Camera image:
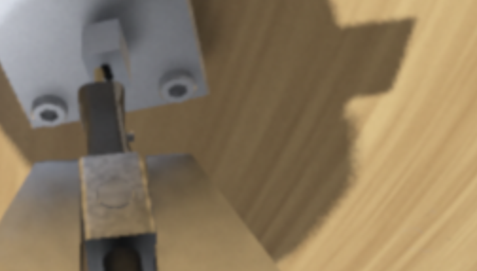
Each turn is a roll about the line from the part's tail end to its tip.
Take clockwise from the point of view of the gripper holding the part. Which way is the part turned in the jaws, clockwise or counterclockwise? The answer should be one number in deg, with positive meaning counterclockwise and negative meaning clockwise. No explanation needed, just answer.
0
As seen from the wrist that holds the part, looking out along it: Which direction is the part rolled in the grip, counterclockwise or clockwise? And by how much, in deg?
0°
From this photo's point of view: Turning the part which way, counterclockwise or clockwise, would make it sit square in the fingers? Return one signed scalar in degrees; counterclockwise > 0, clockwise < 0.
0
